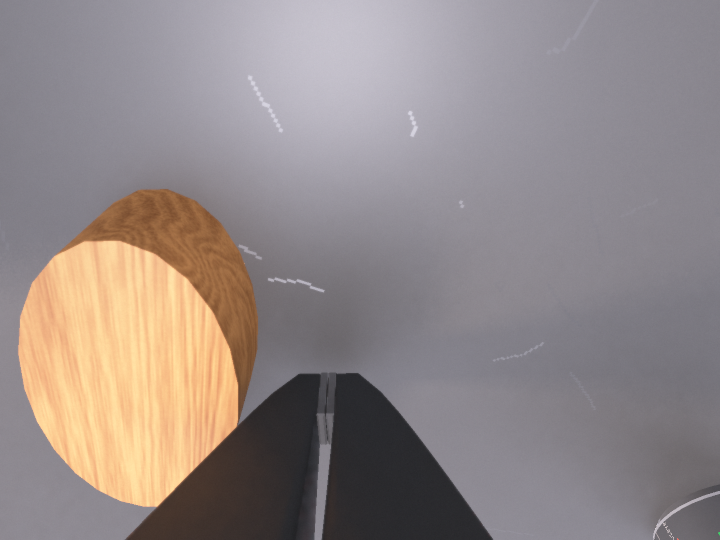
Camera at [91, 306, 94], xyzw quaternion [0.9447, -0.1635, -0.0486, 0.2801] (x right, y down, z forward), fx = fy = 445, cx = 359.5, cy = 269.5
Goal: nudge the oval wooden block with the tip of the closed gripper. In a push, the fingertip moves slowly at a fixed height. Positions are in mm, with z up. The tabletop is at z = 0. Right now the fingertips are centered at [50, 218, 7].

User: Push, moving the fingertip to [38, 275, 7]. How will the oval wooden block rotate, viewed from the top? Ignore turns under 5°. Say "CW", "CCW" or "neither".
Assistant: CCW
